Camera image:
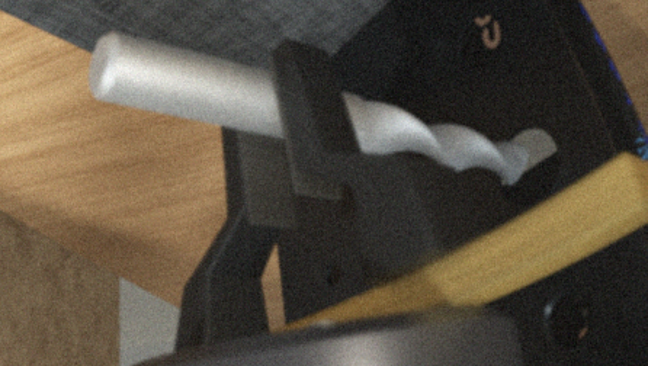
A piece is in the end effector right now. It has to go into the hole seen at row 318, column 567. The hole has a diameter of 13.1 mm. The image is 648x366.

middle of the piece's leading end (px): (517, 165)
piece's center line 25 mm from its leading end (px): (471, 153)
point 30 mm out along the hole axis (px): (515, 326)
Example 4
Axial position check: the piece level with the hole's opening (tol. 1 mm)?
no
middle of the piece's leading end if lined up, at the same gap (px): (561, 319)
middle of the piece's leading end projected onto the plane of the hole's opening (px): (523, 167)
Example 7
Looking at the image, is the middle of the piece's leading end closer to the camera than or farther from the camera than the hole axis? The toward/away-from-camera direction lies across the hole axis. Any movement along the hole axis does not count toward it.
farther
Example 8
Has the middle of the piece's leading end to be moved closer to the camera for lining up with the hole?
yes
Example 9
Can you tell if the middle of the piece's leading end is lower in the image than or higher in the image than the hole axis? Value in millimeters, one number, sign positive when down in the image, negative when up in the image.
-39.3
